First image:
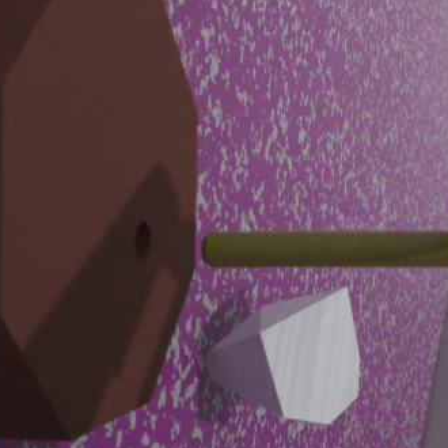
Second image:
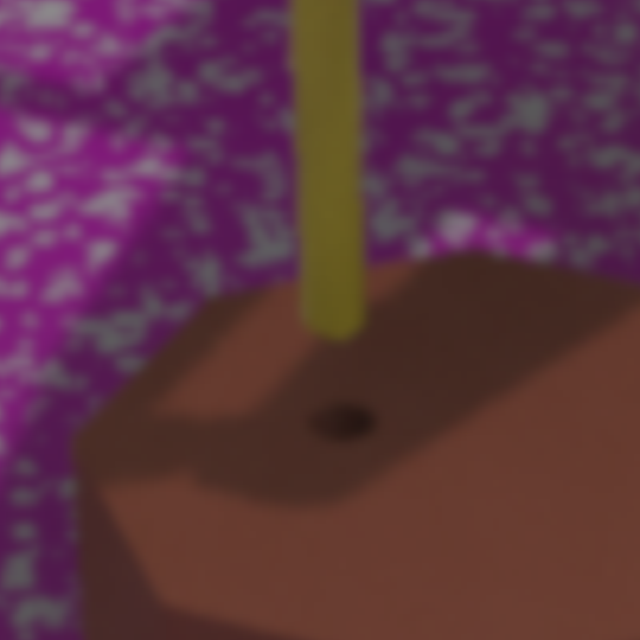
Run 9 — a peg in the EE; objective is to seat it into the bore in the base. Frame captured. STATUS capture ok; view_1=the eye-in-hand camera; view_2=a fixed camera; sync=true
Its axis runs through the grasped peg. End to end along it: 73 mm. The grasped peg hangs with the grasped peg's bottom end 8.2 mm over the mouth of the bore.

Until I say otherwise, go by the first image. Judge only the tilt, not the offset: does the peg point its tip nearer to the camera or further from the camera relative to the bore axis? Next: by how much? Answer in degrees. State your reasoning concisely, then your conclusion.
Tip at [204, 249]
30 mm back along its center line: [430, 248]
If it were straight, that would be at [429, 255]
The difference has a component of 0.9 px further from the camera
At about 1.05 px/mm, that's 0.9 / 1.05 = 0.9 mm
Its rear end leans asin(0.9 / 30) = 2° that way, so its tip points nearer to the camera
Final answer: Nearer, 2°
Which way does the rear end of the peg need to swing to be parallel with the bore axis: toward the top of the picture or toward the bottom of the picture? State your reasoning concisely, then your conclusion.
Tip at [204, 249]
30 mm back along its center line: [430, 248]
If it were straight, that would be at [429, 255]
The difference has a component of 6.7 px toward the top of the picture
At about 7.54 px/mm, that's 6.7 / 7.54 = 0.9 mm
Its rear end leans asin(0.9 / 30) = 2° that way, so its tip points toward the bottom of the picture
Final answer: Down
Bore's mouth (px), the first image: [143, 241]
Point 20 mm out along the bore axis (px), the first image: [293, 245]
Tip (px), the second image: [334, 327]
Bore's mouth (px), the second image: [342, 422]
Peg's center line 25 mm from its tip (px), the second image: [325, 39]
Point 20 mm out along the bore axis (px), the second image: [340, 196]
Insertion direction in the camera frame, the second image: [-0.03, 0.86, 0.51]
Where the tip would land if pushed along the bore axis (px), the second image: [335, 417]
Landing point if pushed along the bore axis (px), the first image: [143, 247]
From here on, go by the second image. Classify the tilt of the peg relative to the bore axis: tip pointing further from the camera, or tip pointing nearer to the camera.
Further
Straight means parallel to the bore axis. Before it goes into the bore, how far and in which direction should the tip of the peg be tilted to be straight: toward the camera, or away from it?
2° toward the camera
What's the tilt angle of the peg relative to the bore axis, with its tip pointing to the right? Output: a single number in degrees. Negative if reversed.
1
